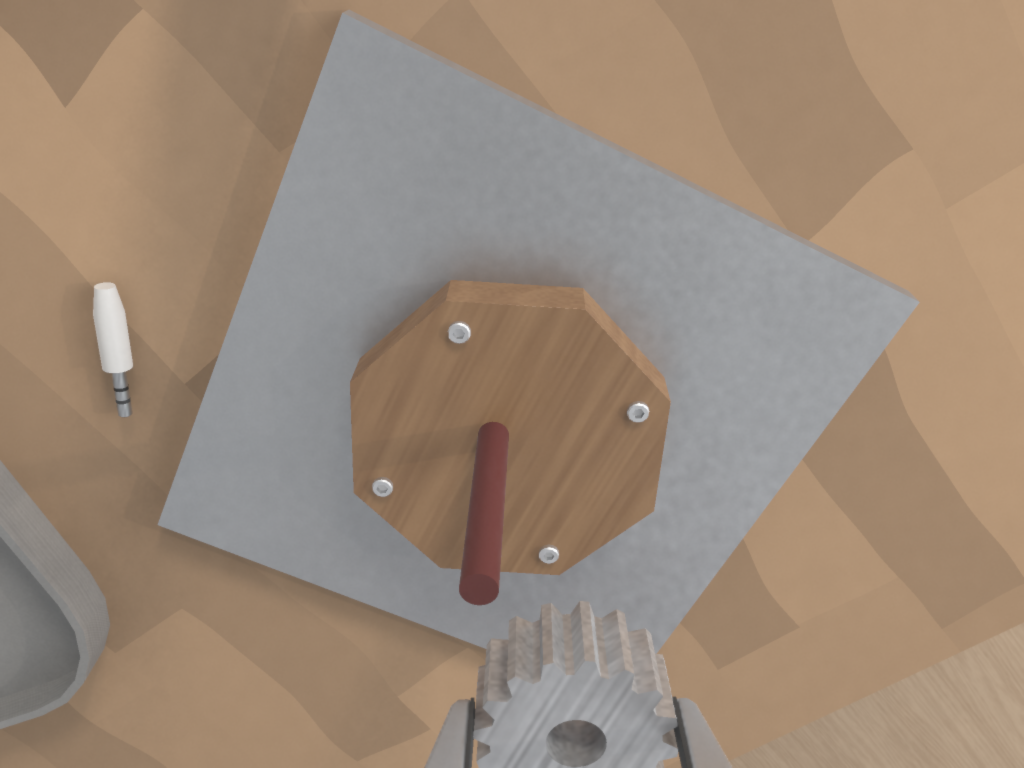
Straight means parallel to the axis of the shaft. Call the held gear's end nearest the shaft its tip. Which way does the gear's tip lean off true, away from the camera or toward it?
Away
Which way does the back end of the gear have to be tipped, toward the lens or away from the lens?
Away from the lens
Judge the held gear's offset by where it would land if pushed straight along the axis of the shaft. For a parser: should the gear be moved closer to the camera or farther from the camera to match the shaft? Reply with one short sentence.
It should be moved closer to the camera.
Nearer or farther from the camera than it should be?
farther
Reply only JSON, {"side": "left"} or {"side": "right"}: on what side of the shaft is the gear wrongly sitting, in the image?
{"side": "right"}
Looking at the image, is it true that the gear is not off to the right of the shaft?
No
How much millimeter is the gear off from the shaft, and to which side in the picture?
17 mm to the right
